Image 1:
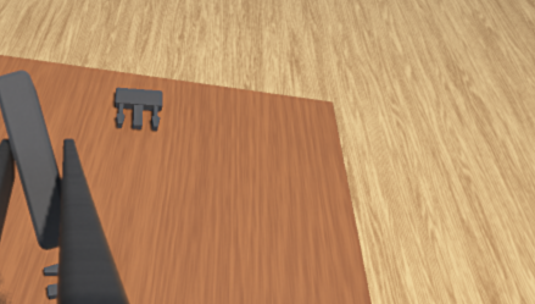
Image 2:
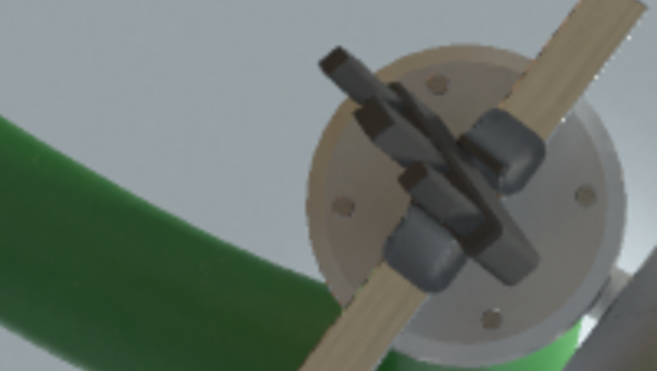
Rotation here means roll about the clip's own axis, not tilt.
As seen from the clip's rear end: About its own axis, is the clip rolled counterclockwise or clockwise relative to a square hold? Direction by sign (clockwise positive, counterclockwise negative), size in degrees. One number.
-16
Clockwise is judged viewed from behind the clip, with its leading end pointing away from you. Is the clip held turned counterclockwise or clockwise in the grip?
counterclockwise
